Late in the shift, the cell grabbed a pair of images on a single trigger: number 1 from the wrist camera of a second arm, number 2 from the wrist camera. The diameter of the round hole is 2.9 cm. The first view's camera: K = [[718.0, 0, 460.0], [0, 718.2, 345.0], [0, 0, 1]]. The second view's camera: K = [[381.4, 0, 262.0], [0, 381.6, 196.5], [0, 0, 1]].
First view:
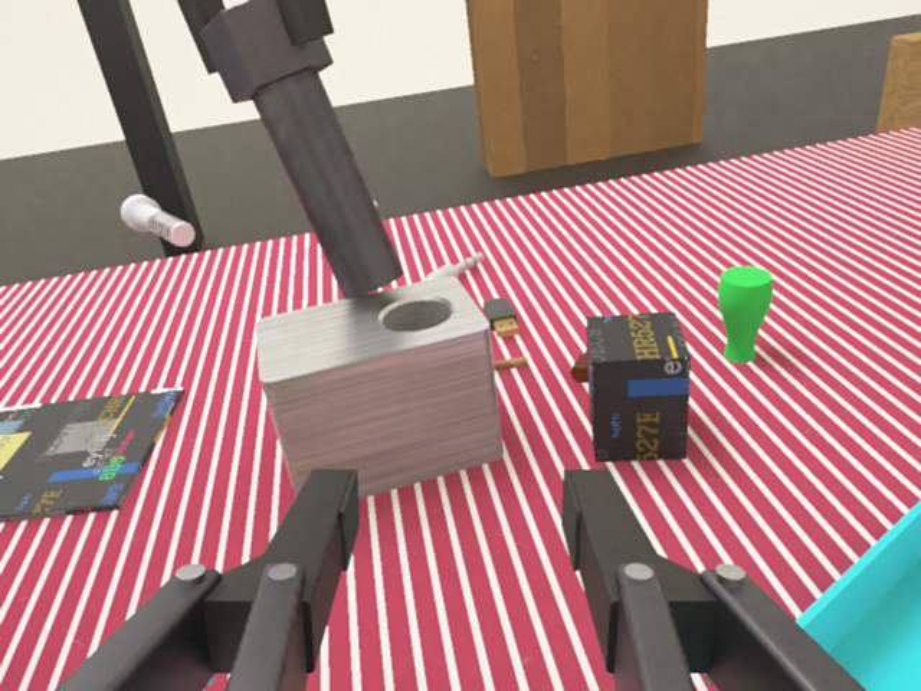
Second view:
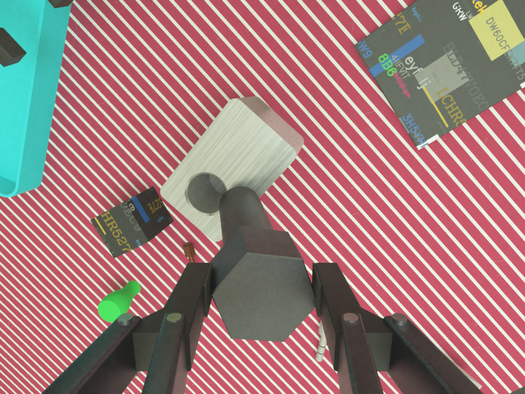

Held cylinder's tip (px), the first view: [374, 284]
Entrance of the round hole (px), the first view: [416, 313]
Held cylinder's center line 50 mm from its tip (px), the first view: [324, 174]
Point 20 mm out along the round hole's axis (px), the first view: [408, 268]
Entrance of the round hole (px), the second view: [206, 194]
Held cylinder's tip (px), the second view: [240, 206]
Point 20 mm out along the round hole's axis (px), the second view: [196, 202]
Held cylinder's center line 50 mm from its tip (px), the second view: [248, 234]
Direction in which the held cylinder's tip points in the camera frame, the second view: [-0.14, -0.29, 0.95]
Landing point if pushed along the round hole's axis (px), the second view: [242, 203]
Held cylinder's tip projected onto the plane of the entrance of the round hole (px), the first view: [376, 297]

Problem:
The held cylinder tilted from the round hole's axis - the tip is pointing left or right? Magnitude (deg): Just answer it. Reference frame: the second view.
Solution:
Left, 19°

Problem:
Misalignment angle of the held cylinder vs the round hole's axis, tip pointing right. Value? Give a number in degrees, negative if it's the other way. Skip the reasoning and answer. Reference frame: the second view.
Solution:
-19

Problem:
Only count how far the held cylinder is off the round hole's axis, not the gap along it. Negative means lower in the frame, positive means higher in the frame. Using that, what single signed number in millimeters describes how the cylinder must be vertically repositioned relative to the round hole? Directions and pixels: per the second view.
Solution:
+5 mm

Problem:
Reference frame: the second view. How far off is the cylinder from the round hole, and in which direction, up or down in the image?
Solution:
5 mm down

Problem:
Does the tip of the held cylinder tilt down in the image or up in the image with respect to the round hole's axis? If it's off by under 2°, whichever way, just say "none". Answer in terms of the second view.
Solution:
none

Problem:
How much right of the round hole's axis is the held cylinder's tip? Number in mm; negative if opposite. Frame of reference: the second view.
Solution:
26
